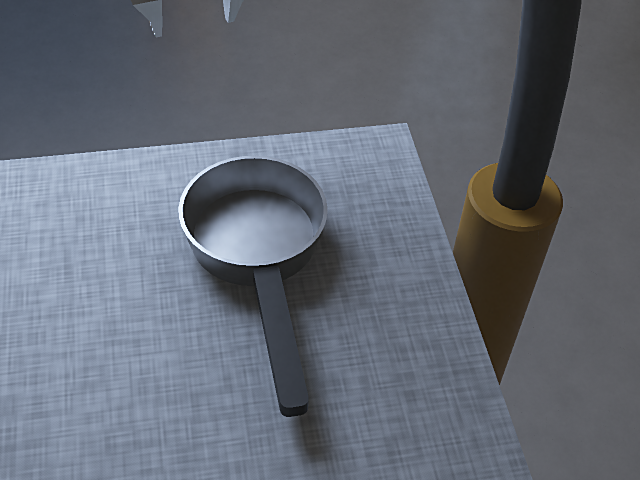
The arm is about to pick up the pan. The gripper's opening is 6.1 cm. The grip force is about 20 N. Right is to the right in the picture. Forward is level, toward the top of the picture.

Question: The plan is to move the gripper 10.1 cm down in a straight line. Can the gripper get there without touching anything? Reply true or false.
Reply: true
